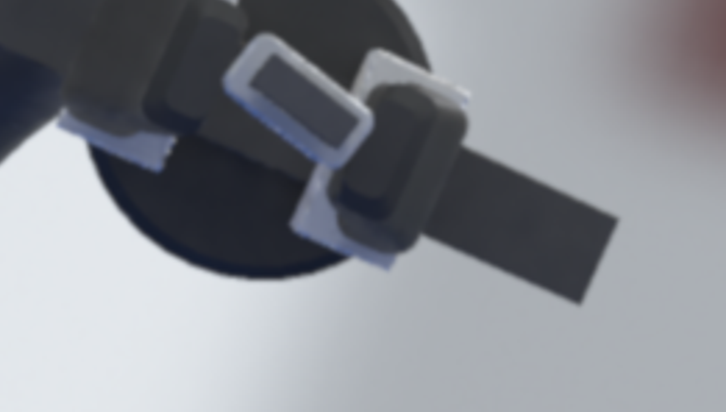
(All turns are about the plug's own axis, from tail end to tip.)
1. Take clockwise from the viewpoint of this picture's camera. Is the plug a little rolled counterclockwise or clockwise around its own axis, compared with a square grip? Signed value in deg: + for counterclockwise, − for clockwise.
-13
